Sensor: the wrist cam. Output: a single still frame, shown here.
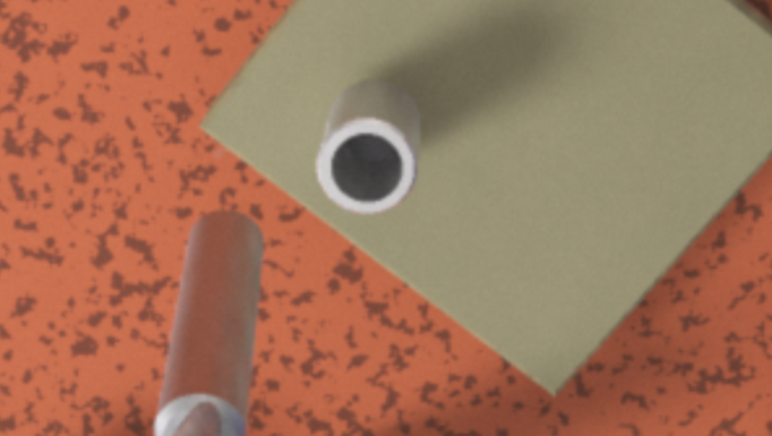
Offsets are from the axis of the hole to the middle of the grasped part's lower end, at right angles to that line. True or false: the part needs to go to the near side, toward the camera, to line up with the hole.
False
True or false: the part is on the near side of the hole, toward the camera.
True
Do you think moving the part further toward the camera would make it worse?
Yes
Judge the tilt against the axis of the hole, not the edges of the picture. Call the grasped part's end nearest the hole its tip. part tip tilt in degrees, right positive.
-6
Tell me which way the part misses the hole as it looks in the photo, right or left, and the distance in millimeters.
Left, 12.1 millimeters
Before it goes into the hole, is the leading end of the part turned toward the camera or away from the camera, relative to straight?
toward
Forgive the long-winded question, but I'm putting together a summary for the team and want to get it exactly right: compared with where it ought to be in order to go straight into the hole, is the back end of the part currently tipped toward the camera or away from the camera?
Away
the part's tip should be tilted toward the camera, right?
no
